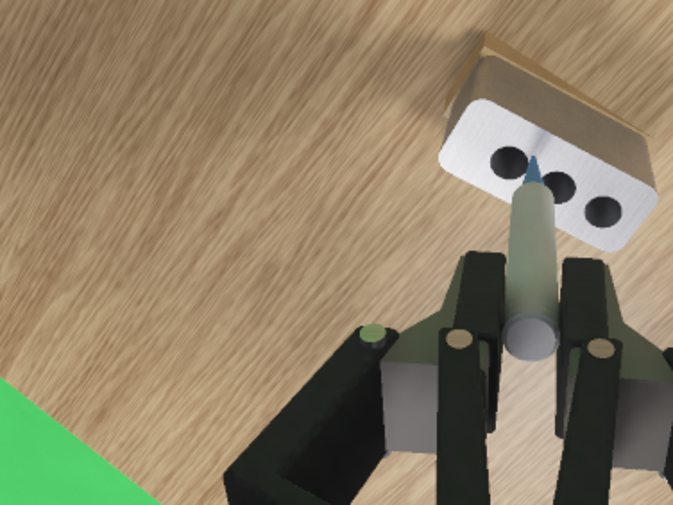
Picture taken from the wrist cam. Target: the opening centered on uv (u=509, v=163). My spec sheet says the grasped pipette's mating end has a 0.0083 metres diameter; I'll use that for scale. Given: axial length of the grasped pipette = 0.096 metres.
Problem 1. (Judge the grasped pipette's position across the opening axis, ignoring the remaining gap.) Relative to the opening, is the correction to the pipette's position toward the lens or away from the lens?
Away from the lens

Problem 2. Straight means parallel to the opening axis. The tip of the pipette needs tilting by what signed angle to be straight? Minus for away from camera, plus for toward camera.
+8.3°

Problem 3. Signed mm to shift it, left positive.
7.2 mm

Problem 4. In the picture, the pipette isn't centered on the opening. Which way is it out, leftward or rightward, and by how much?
Rightward, 7.2 mm

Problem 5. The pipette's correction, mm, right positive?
-7.2 mm
